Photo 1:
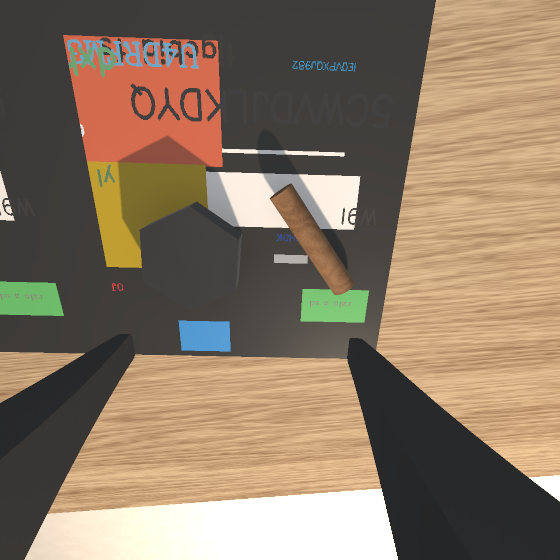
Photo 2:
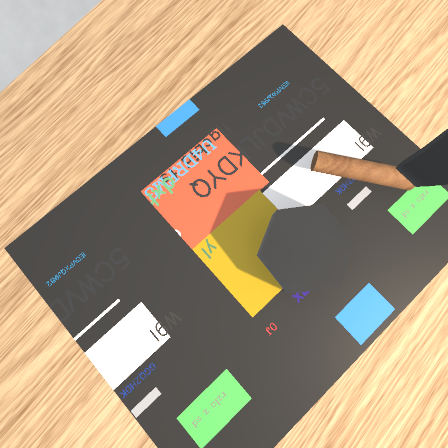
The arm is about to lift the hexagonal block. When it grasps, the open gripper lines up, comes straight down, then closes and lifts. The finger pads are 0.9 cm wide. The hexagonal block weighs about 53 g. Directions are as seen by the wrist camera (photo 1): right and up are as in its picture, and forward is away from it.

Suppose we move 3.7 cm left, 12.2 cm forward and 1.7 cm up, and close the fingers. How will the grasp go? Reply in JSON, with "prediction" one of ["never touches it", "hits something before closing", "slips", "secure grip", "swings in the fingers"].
{"prediction": "hits something before closing"}

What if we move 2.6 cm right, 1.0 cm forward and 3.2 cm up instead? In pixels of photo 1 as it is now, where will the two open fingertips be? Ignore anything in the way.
[222, 245] and [415, 250]

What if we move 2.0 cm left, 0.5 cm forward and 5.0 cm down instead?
[78, 494] and [283, 496]

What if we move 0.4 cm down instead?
[133, 356] and [348, 360]

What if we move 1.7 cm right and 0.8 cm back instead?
[179, 349] and [410, 353]

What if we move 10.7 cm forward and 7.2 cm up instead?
[209, 199] and [313, 201]

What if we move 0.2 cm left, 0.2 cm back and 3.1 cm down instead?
[122, 445] and [341, 448]
